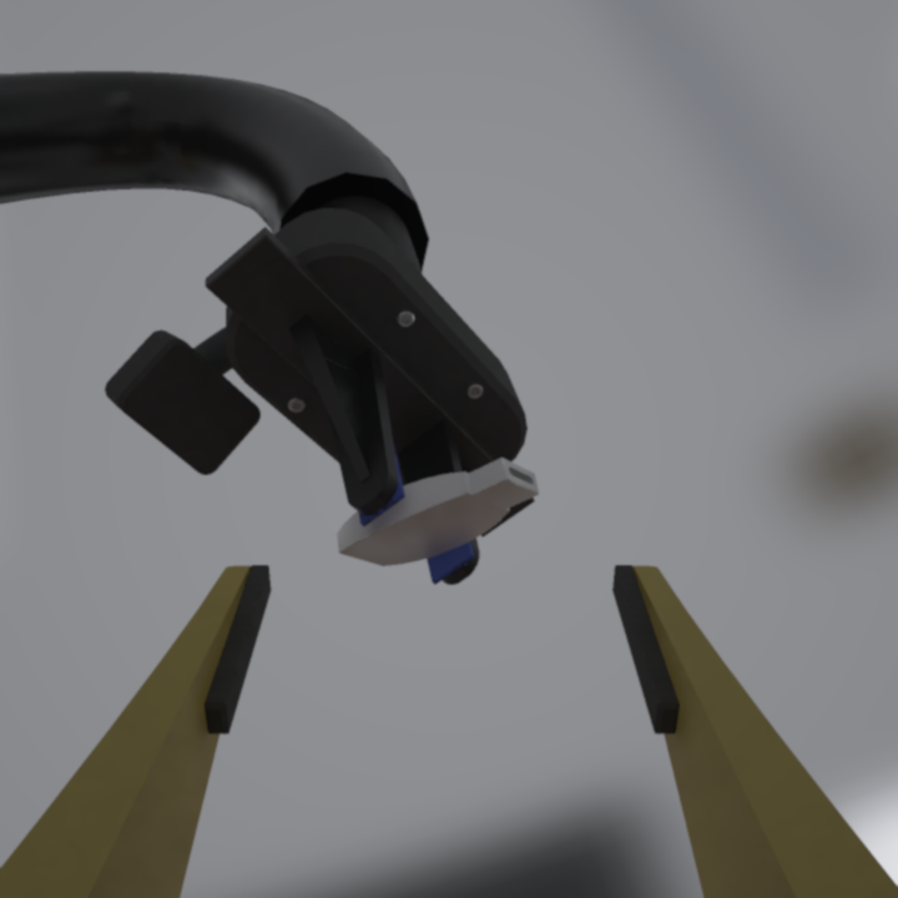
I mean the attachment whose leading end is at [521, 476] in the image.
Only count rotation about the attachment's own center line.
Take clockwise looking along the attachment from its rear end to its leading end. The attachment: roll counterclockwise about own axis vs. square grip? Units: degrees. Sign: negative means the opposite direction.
-19.8
